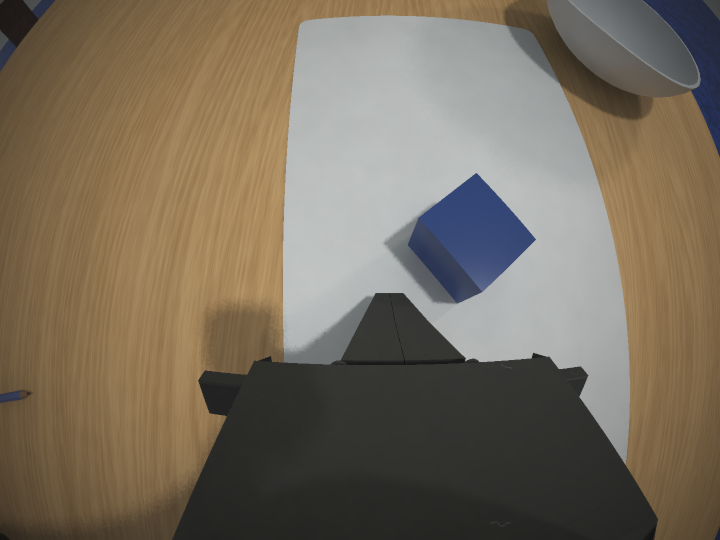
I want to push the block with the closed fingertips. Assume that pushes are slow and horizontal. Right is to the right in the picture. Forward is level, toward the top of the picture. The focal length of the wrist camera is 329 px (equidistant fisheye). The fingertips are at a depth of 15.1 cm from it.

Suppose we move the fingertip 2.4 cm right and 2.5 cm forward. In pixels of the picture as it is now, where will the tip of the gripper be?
[437, 248]

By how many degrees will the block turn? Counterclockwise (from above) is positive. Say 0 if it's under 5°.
-15
